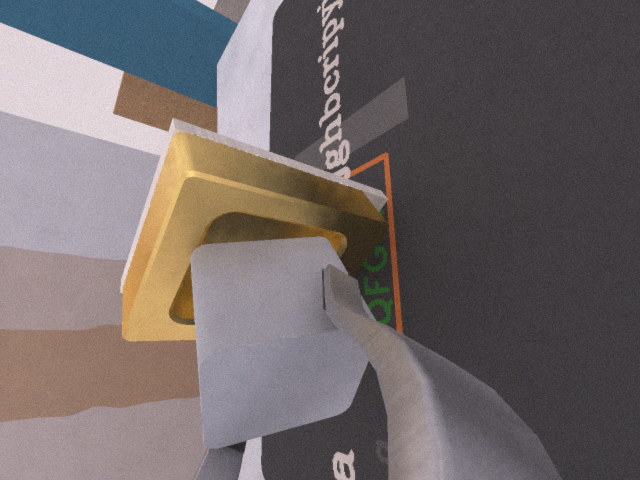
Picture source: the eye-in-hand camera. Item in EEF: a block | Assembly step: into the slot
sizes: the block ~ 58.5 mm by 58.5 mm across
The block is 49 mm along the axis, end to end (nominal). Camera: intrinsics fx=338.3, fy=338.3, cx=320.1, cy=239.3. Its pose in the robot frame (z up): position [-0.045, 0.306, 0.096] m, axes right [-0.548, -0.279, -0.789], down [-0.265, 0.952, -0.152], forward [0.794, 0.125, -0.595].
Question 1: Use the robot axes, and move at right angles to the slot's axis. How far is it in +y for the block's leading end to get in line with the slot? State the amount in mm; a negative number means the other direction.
-3

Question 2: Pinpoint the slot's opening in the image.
(261, 279)

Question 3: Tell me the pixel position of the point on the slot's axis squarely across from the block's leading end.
(264, 286)

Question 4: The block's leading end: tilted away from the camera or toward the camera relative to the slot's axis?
away

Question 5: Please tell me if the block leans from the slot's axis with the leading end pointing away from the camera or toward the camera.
away

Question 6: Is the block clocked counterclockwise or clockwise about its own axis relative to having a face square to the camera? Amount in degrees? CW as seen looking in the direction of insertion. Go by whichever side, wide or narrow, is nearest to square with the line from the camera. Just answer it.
clockwise, 15°

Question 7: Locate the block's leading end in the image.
(261, 291)

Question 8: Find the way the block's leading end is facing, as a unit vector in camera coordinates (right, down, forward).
[-0.33, -0.59, 0.74]

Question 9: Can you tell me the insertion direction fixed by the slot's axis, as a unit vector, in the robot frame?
[0.90, -0.44, 0.00]

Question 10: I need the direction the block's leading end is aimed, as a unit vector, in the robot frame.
[0.92, -0.38, -0.09]

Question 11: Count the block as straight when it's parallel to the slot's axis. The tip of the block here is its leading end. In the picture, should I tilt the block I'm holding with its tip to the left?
Yes

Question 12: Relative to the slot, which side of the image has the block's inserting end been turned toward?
Right

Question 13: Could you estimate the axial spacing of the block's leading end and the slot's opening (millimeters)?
4 mm

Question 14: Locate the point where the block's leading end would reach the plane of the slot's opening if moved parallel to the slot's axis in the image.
(259, 284)

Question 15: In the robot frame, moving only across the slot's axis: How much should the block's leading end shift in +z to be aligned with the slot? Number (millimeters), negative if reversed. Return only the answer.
0

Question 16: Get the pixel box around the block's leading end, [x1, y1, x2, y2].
[189, 235, 332, 343]

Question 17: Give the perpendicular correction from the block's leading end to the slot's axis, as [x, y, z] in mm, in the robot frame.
[-1.5, -3.1, 0.3]

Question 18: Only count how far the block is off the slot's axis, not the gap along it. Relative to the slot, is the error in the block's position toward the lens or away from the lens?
Away from the lens

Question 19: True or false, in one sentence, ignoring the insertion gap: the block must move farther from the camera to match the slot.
False, it must not move farther from the camera.

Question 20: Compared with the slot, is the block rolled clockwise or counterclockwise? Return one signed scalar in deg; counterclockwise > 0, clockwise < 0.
+20

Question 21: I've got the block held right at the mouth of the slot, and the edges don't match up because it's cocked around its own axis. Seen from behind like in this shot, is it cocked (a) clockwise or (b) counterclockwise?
b

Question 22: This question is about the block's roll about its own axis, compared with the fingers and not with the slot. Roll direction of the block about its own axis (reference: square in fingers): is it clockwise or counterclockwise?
counterclockwise

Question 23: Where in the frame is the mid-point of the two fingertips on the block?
(284, 342)
